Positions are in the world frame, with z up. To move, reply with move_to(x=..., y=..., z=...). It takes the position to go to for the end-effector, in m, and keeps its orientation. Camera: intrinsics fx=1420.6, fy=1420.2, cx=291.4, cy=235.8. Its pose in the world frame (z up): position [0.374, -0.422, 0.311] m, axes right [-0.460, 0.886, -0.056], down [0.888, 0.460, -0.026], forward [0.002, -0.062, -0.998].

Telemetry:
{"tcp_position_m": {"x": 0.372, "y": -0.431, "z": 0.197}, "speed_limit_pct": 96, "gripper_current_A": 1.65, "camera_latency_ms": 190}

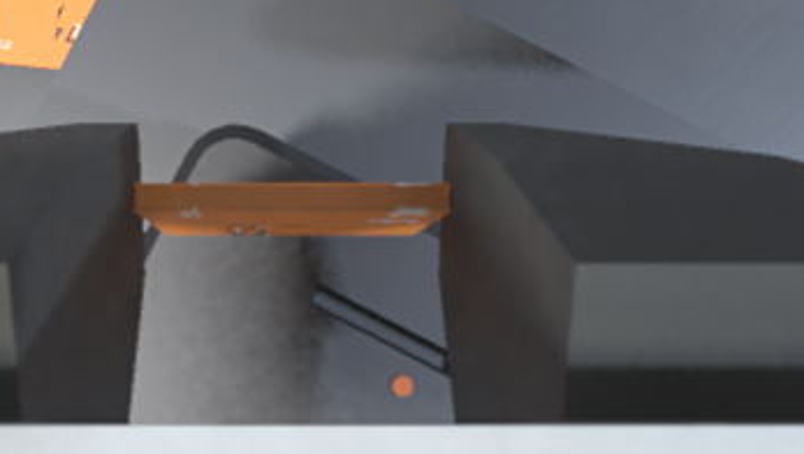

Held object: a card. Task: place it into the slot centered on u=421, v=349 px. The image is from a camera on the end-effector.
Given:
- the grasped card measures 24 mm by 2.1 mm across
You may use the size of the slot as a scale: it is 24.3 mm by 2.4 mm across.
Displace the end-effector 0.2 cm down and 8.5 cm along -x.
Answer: move_to(x=0.287, y=-0.431, z=0.195)
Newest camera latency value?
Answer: 190 ms
